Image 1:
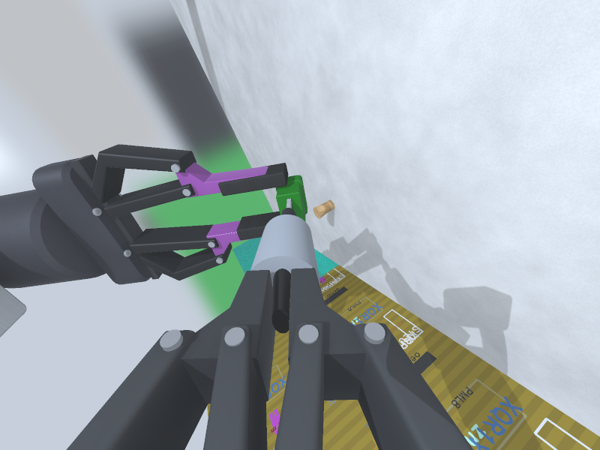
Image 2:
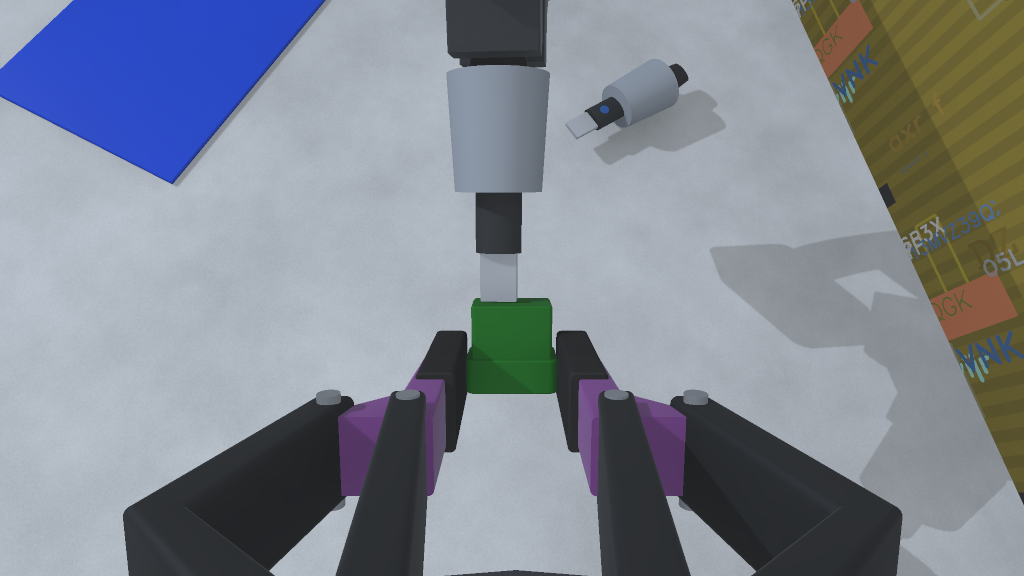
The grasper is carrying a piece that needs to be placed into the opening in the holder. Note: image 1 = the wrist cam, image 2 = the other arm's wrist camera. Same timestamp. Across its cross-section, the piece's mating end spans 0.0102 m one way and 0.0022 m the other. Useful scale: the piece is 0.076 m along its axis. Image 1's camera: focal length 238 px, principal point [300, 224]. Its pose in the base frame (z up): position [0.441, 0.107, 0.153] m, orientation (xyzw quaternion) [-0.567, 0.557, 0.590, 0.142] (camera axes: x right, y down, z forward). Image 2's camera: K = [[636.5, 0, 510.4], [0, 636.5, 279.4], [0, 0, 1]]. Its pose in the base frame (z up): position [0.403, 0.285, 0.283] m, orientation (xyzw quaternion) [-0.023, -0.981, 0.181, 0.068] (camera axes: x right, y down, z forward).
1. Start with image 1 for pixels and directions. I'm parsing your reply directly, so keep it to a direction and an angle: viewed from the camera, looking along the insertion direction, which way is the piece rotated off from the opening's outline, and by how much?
clockwise 7.1°
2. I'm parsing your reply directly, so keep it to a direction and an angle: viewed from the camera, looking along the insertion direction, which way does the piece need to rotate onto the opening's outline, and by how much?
counterclockwise 7.1°
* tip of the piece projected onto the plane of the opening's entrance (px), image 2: [498, 302]
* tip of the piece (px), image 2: [498, 301]
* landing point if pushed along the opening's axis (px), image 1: [289, 205]
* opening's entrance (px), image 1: [291, 211]
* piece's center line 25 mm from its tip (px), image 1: [288, 230]
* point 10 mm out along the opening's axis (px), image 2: [511, 266]
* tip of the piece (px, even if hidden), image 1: [289, 206]
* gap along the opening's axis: 0.3 mm
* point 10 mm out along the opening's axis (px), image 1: [290, 219]
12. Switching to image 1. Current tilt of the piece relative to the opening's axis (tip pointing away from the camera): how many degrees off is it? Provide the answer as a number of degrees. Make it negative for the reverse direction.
0.0
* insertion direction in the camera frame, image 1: [0.00, -0.54, 0.84]
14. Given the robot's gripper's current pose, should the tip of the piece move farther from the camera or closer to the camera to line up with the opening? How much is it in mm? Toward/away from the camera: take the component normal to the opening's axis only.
3.4 mm farther
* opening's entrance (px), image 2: [511, 302]
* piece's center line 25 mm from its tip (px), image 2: [498, 211]
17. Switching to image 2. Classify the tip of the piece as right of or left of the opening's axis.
left
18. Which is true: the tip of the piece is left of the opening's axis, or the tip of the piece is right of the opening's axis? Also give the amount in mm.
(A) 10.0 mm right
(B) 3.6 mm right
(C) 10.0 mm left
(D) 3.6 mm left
D
